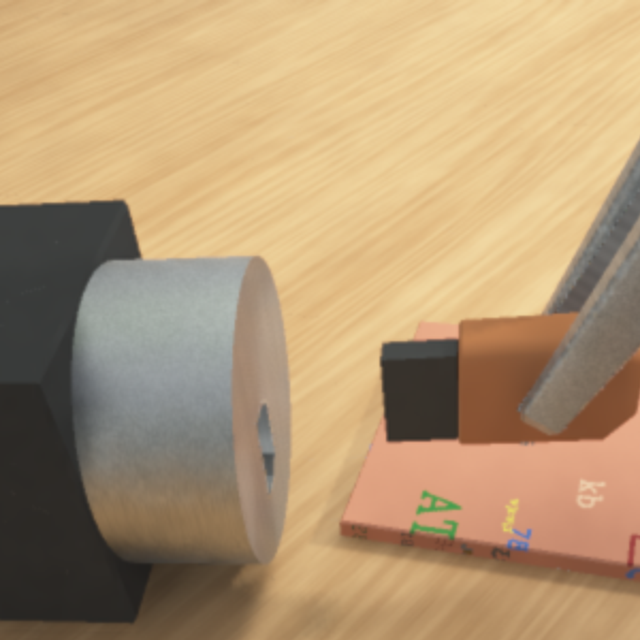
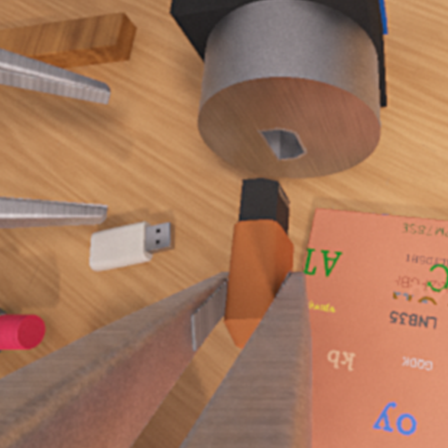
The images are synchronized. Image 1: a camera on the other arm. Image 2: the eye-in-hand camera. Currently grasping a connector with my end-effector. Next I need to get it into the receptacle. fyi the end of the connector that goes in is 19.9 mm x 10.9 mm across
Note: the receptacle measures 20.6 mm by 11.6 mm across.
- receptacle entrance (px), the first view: (267, 445)
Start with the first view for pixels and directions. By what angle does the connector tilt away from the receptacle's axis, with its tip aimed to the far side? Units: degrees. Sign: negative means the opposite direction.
+2
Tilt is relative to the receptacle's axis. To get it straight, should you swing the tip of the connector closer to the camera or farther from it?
closer
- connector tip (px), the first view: (384, 388)
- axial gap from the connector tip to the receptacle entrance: 27 mm
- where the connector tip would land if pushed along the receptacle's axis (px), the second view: (272, 122)
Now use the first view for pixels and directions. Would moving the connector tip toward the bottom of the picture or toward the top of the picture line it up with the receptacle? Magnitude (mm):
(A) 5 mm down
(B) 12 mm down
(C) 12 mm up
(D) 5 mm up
B
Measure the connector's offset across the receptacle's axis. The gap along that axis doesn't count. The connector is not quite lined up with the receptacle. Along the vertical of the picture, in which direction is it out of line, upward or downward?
Upward
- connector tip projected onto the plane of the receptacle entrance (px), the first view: (257, 389)
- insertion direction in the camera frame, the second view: [-0.01, -0.93, 0.36]
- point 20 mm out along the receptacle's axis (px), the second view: (283, 191)
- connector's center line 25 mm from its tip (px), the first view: (505, 382)
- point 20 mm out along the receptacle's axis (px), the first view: (353, 444)
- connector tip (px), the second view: (268, 192)
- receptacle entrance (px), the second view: (285, 144)
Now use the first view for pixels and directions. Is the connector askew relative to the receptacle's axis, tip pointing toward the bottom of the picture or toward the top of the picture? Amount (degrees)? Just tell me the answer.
2 deg down
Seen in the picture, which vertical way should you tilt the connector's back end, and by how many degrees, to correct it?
Down, 2°
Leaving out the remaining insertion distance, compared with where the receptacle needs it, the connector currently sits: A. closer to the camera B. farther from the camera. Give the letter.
A
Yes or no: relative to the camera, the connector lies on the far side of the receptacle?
No
